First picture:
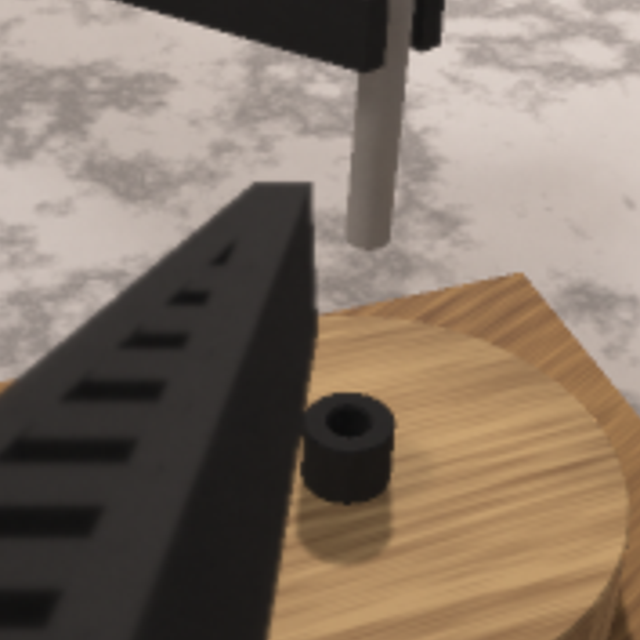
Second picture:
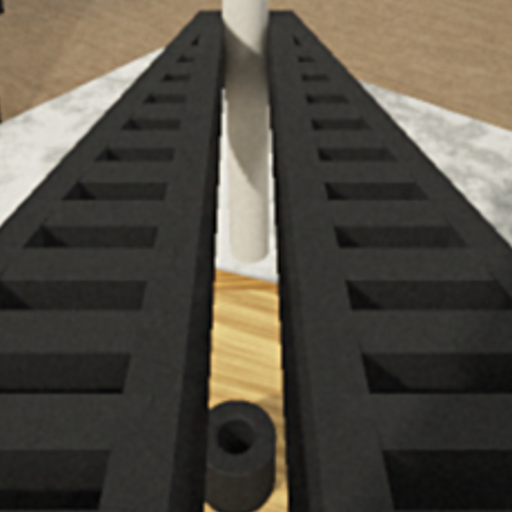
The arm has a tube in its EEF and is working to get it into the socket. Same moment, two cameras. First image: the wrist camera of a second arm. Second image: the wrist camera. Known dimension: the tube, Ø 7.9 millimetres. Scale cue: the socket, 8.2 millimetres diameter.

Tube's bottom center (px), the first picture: (367, 237)
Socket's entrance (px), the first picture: (349, 420)
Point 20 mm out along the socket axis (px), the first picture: (355, 336)
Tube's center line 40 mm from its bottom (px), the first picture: (386, 31)
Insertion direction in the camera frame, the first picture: [-0.10, 0.85, 0.51]
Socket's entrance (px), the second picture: (236, 434)
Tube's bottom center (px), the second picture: (249, 249)
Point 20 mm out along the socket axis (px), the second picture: (235, 365)
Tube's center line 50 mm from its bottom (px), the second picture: (245, 16)
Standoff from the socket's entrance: 45.8 mm
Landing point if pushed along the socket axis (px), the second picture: (249, 415)
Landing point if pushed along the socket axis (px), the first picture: (353, 439)

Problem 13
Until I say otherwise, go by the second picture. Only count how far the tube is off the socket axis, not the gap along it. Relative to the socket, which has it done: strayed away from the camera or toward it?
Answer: away

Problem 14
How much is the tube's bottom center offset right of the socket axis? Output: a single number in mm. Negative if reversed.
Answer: 2.9

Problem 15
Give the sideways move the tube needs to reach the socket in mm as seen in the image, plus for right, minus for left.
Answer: -2.9 mm

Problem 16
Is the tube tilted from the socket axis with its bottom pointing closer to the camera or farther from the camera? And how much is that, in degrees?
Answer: Closer, 0.6°

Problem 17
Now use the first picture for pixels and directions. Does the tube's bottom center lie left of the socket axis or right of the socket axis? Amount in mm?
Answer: Right, 1.0 mm
